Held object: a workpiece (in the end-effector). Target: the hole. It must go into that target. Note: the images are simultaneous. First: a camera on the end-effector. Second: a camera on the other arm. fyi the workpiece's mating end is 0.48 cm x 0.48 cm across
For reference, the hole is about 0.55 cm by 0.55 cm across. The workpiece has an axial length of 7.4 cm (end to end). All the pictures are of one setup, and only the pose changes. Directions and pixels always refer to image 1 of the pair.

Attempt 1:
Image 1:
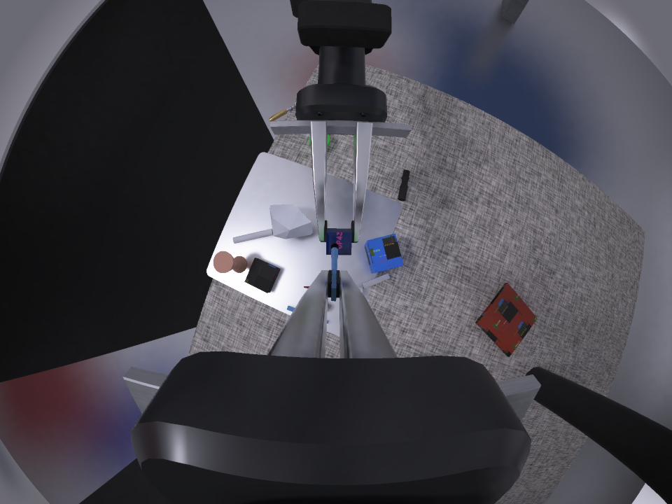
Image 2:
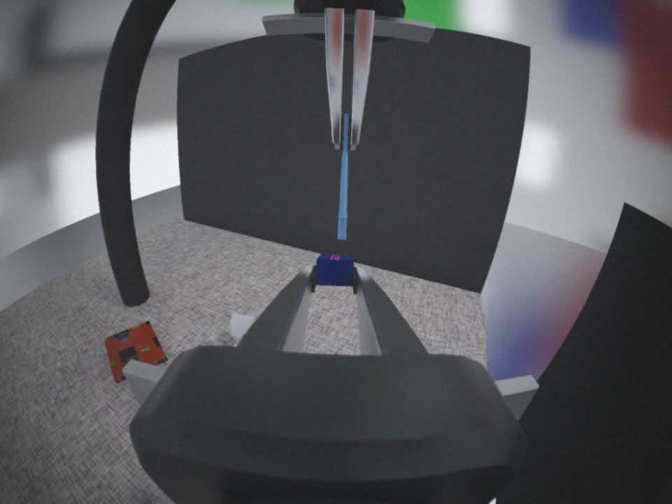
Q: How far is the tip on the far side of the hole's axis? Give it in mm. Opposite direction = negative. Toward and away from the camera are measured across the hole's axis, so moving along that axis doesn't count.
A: 0
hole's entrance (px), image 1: (334, 247)

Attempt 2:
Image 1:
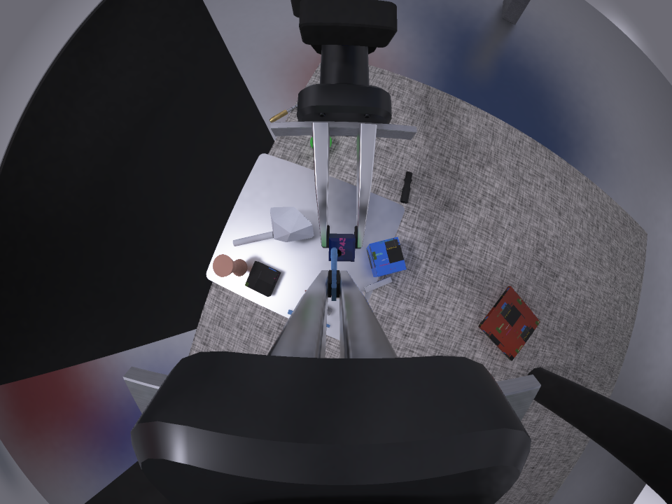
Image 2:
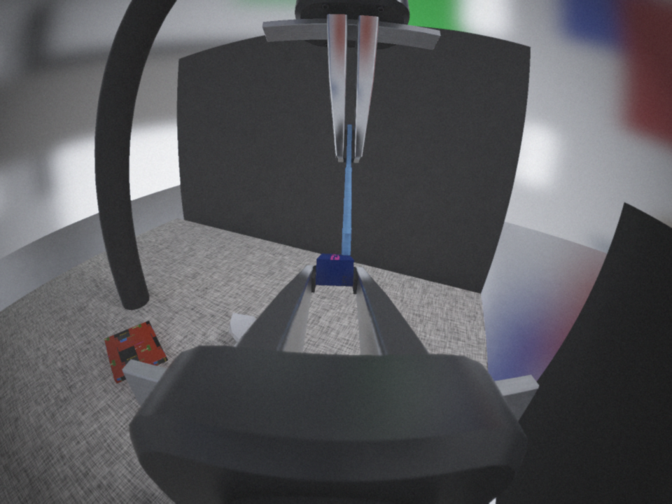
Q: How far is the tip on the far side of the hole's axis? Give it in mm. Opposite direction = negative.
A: -2
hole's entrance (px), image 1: (337, 253)

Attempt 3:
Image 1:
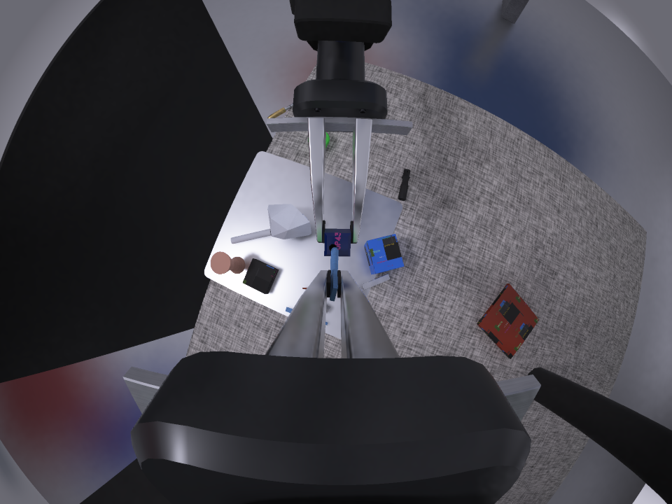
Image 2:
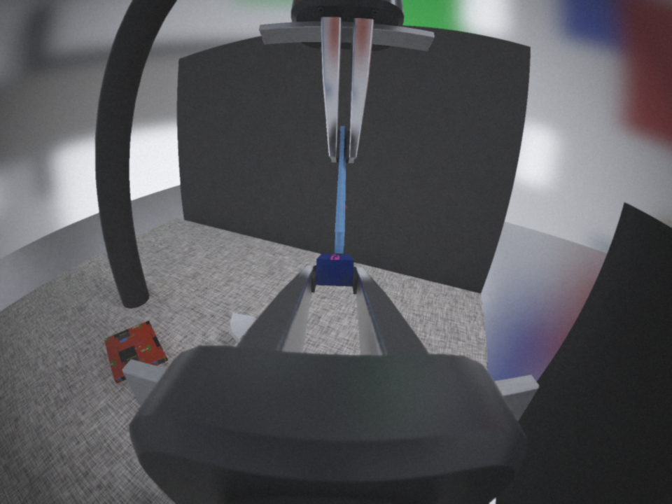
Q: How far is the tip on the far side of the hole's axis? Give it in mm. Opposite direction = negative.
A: 1
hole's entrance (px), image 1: (333, 248)

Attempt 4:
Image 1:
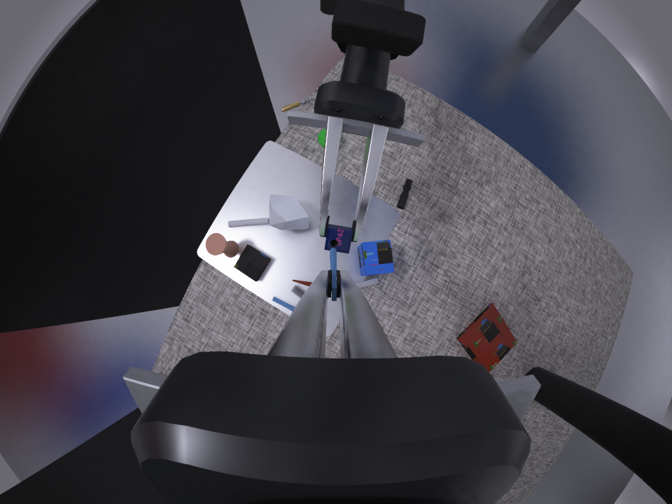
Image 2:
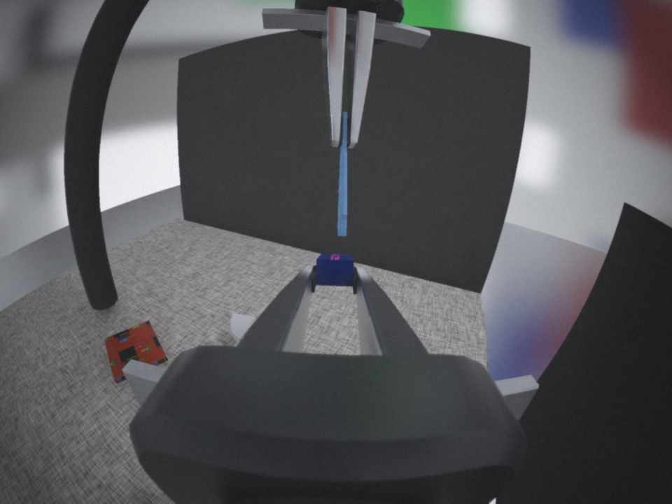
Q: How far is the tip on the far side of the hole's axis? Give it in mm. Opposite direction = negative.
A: 3
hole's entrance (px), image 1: (333, 243)

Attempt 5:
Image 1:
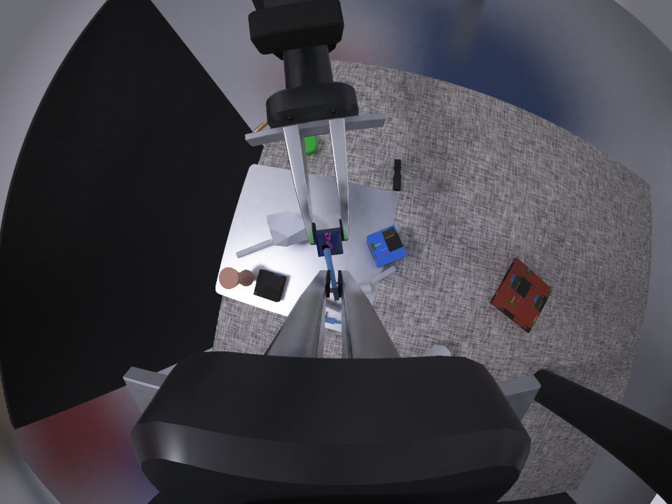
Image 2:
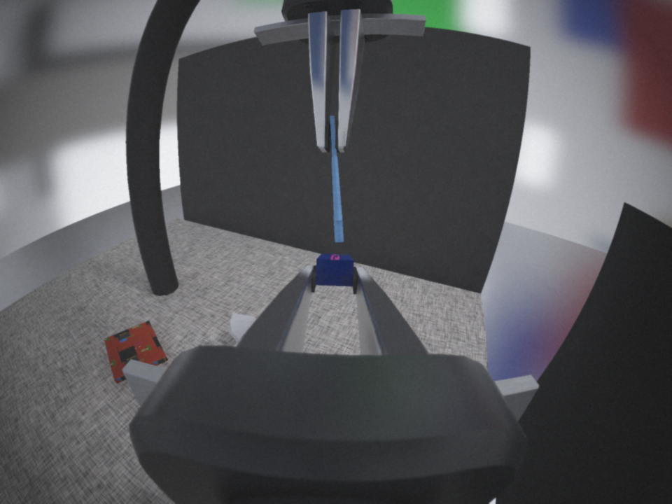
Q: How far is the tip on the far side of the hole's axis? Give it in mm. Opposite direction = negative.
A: 0
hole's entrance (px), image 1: (325, 248)
